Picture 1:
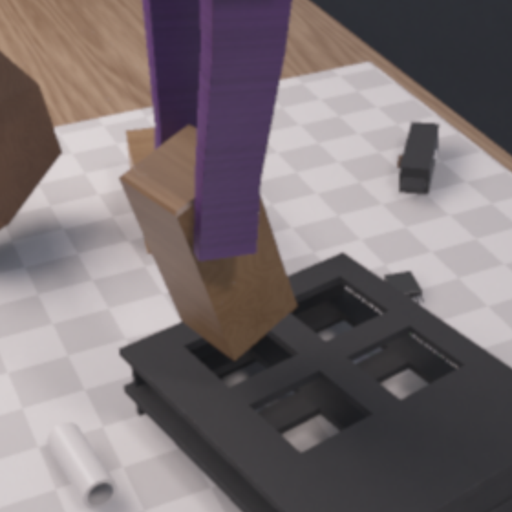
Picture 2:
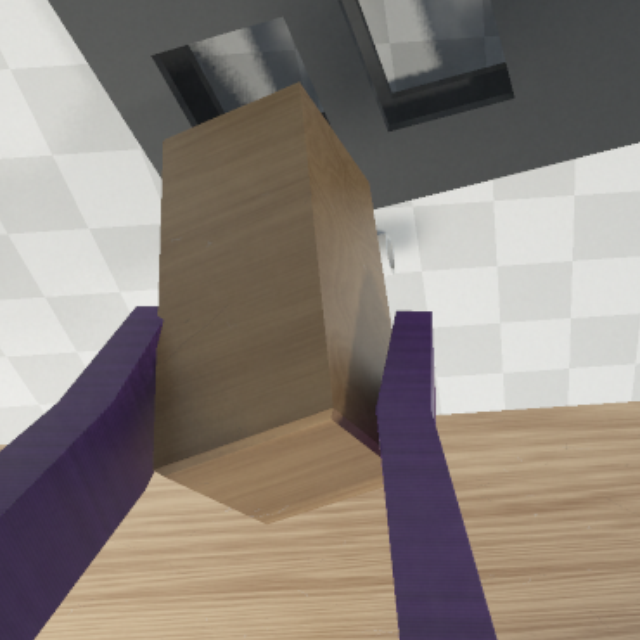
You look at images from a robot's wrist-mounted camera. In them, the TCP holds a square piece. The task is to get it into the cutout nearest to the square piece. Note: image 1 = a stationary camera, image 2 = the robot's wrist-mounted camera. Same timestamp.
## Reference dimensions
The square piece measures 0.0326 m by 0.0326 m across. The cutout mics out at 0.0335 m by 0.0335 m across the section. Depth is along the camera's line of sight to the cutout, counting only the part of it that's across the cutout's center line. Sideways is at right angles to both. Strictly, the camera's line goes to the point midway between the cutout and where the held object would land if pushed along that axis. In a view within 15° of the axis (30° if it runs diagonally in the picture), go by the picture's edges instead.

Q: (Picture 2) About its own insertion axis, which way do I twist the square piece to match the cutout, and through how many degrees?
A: Clockwise, through 5.6 degrees.
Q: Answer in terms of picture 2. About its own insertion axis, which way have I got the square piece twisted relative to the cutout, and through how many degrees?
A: Counterclockwise, through 5.6 degrees.
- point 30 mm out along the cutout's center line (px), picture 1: [236, 288]
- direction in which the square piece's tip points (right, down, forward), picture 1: [0.17, 0.69, 0.70]
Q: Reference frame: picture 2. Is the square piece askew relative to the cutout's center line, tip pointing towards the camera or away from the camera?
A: towards
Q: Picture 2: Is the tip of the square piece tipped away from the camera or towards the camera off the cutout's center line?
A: towards
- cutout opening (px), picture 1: [240, 349]
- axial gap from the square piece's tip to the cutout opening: 24 mm
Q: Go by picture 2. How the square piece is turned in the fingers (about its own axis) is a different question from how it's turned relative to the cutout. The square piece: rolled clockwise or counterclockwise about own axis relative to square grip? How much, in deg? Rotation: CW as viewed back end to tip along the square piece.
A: counterclockwise, 18.4°
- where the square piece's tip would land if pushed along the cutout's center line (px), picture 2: [287, 111]
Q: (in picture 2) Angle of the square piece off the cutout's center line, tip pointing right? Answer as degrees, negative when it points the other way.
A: -14.6
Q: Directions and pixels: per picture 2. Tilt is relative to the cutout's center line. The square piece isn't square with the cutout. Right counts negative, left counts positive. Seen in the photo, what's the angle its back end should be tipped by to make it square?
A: 14.6°
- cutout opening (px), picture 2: [249, 102]
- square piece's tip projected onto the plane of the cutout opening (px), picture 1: [242, 363]
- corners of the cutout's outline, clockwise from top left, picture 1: [183, 345], [251, 315], [299, 353], [228, 387]
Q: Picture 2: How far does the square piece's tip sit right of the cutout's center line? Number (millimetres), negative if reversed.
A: +9
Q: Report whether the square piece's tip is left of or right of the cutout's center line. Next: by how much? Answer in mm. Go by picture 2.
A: right, 9 mm
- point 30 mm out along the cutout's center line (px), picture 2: [224, 164]
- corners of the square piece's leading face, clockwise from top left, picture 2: [171, 138], [296, 84], [362, 178], [251, 222]
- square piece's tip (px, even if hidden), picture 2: [272, 159]
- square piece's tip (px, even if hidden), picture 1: [239, 315]
